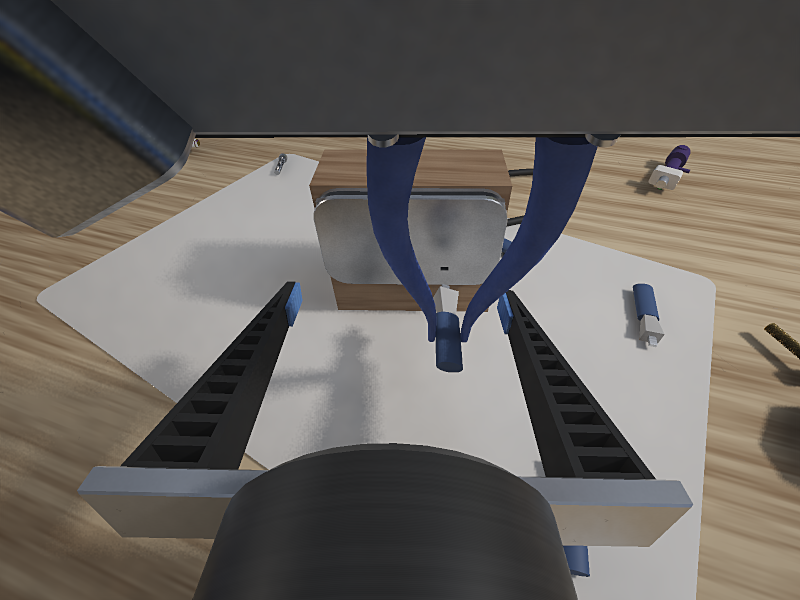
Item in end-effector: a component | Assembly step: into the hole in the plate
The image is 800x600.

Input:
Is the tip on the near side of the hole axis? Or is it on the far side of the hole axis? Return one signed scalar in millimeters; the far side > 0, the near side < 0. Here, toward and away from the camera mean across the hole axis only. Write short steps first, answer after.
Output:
Tip at (445, 286), hole at (444, 268)
Gap along the axis ≈ 14.1 mm
Pushed straight in, it lands at (444, 266)
Its miss has a component of 2.0 px to the near side
Scale that way ≈ 1.47 px/mm
Offset = 2.0 / 1.47 = 1.4 mm
Answer: -1.4
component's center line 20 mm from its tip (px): (446, 317)
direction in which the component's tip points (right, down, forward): [0.02, -0.73, 0.69]
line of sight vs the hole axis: 42°
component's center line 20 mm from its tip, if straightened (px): (446, 317)
